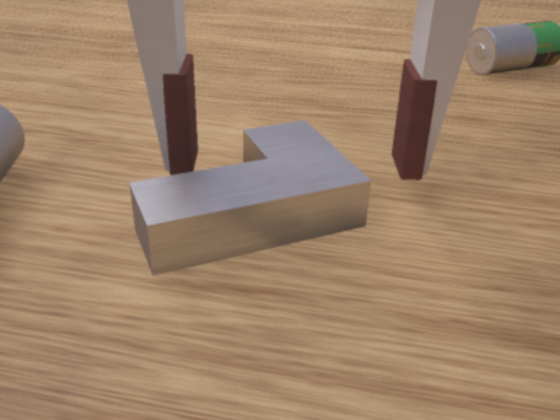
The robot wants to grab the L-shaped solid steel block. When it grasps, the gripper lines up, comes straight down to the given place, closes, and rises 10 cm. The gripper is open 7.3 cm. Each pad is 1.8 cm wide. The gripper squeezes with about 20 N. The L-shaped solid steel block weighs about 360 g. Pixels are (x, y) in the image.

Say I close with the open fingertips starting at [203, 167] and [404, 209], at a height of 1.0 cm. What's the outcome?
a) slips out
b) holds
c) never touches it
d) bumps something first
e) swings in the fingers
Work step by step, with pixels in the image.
Way in: clear.
The fingers overlap it by 0.8 cm from their tips.
Width at the pads: 4.7 cm
Once gripped, the pads press on it about 20° from head-on.
Weight: about 360 g
Center of mass: [262, 192], 1.4 cm horizontally from the middle of where it's gripped
The pads can hold that.
Answer: b
